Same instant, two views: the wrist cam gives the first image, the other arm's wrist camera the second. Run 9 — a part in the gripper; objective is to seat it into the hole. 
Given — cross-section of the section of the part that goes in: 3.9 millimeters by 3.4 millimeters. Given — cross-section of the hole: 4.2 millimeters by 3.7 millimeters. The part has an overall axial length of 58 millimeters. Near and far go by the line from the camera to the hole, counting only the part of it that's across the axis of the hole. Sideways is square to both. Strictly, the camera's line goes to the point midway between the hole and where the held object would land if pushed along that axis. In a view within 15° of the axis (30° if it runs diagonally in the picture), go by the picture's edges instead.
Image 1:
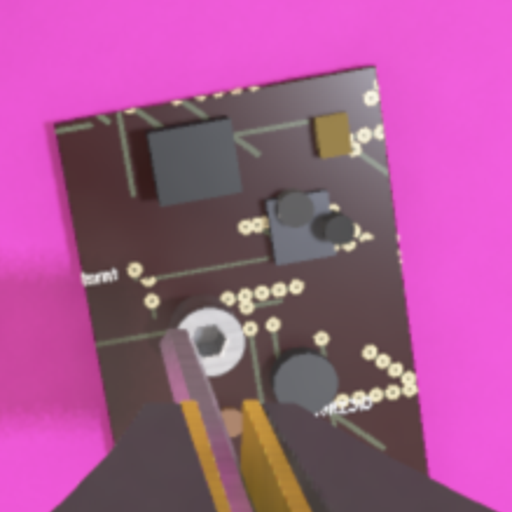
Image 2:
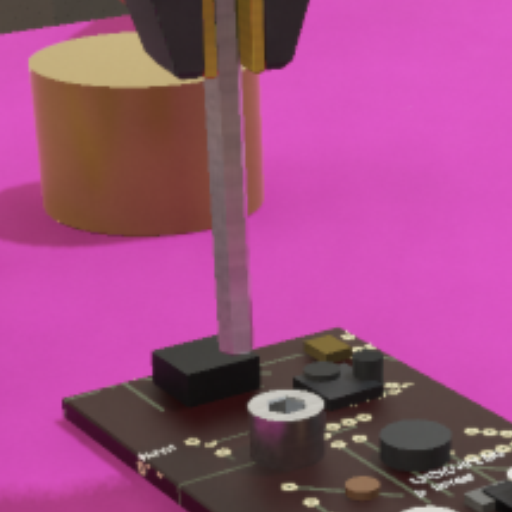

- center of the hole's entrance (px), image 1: [209, 342]
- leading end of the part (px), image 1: [177, 342]
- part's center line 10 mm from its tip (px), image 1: [188, 377]
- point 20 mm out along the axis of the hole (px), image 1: [239, 414]
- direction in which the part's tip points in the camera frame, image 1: [0.00, -0.16, 0.99]
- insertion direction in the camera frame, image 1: [0.00, -0.16, 0.99]
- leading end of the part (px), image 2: [236, 349]
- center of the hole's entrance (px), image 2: [286, 405]
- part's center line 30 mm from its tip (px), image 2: [221, 60]
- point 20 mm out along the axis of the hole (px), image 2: [279, 224]
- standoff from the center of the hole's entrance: 6.3 mm
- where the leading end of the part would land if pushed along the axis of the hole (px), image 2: [239, 404]
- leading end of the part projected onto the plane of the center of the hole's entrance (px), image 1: [171, 324]
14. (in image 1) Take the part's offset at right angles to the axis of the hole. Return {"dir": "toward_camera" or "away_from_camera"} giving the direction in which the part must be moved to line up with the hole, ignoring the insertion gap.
{"dir": "away_from_camera"}
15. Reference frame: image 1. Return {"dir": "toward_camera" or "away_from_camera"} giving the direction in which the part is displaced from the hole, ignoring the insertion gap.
{"dir": "toward_camera"}
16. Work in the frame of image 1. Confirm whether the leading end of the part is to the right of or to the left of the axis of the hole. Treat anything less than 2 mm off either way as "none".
left
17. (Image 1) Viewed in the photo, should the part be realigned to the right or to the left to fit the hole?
Right
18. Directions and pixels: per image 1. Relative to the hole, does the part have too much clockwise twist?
Yes.
